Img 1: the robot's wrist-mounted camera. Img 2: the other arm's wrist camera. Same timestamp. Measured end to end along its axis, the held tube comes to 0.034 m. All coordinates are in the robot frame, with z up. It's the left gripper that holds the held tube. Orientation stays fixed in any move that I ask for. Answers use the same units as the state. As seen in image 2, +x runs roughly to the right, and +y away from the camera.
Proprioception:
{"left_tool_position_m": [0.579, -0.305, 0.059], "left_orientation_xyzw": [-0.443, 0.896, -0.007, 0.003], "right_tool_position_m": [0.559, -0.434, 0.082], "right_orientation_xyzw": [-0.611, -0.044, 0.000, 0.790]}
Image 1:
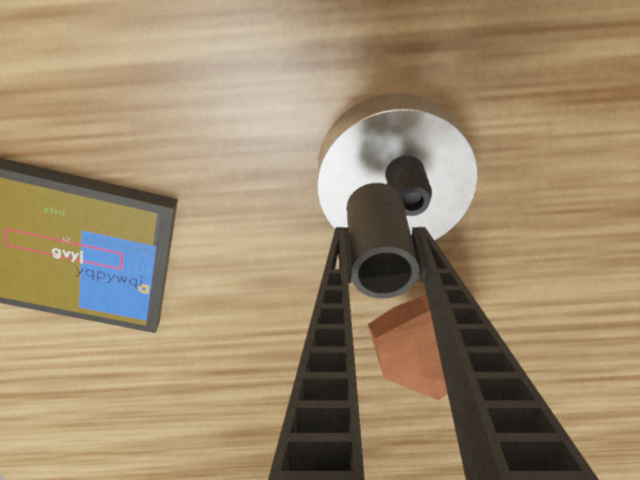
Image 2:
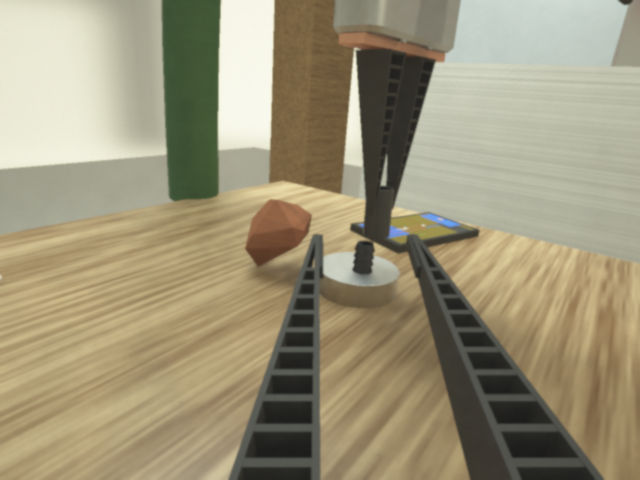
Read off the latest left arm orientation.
[-0.443, 0.896, -0.007, 0.003]
